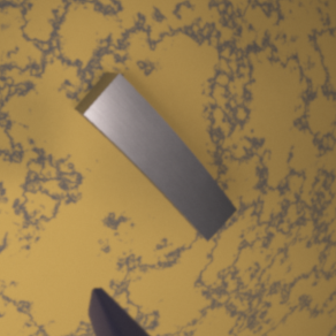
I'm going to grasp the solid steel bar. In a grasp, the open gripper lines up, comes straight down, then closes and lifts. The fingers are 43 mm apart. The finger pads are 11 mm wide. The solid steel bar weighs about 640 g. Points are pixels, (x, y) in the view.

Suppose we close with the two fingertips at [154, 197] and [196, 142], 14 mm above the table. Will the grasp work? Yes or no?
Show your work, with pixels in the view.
Way in: clear.
The fingers overlap it by 9 mm from their tips.
Width at the pads: 29 mm
Once gripped, the pads press on it head-on.
Weight: about 640 g
Center of mass: [164, 161], 9 mm horizontally from the middle of where it's gripped
The pads can hold that.
Answer: Yes
